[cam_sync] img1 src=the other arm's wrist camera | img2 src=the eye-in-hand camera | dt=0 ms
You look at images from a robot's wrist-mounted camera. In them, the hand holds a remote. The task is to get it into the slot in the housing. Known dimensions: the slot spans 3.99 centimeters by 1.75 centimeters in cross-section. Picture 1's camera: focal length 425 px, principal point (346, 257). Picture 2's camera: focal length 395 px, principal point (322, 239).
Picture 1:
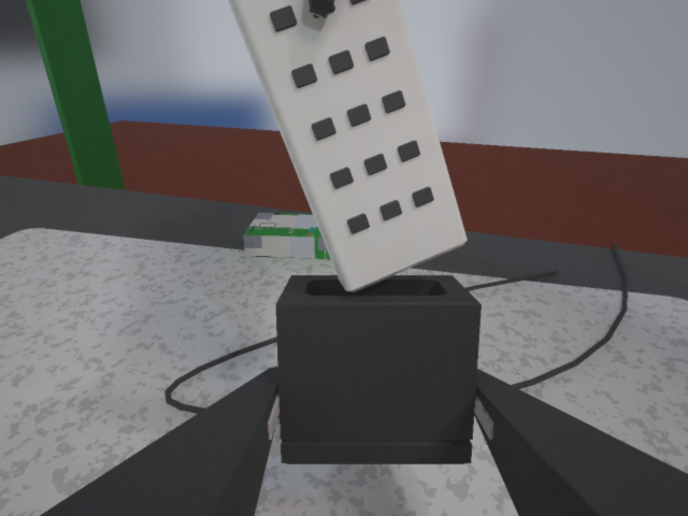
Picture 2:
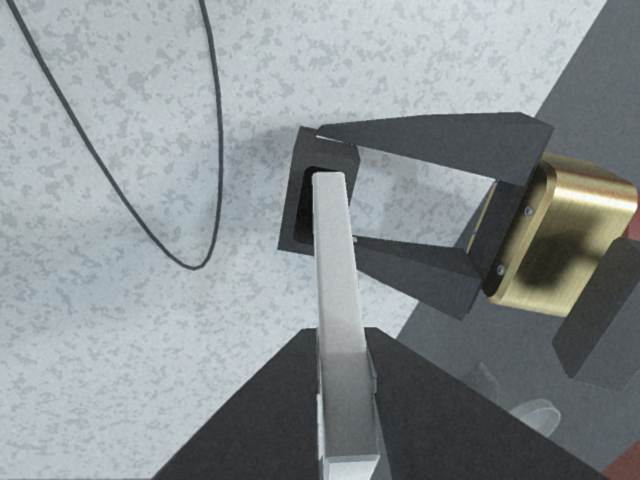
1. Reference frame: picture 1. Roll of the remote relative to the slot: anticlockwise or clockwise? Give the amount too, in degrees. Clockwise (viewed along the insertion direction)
anticlockwise, 11°
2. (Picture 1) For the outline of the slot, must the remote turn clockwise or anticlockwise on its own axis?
clockwise
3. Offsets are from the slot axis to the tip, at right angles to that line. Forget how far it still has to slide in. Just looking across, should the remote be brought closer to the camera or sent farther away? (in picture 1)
farther away
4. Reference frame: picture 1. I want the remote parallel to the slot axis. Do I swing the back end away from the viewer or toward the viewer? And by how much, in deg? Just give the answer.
away, 10°
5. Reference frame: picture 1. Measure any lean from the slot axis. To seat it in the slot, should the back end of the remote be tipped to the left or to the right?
right
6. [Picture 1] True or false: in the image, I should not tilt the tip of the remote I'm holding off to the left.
False
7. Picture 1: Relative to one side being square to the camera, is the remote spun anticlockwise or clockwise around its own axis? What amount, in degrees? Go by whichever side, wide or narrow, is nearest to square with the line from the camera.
anticlockwise, 13°
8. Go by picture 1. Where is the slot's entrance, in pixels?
(374, 287)
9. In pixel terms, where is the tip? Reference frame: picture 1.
(402, 263)
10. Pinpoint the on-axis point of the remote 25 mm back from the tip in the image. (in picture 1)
(373, 178)
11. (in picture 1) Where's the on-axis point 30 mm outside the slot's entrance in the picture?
(376, 182)
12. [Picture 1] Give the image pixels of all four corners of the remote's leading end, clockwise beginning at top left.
(343, 280), (447, 236), (465, 244), (351, 293)
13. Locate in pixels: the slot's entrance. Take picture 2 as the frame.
(316, 208)
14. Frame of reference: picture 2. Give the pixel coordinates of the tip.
(327, 202)
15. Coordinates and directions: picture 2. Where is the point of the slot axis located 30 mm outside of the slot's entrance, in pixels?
(314, 237)
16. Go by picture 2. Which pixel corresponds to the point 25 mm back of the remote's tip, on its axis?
(331, 244)
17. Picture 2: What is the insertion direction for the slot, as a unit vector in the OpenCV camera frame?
[0.01, -0.46, 0.89]
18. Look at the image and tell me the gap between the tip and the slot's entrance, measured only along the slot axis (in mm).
8.0 mm
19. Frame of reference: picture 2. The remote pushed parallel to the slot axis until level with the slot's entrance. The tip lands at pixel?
(327, 195)
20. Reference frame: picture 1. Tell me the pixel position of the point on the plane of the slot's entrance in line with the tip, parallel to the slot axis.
(401, 290)
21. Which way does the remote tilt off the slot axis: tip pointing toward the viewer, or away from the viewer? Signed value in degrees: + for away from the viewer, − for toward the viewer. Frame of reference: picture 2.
-21
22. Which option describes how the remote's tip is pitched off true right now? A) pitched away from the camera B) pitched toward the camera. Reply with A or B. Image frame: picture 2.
B
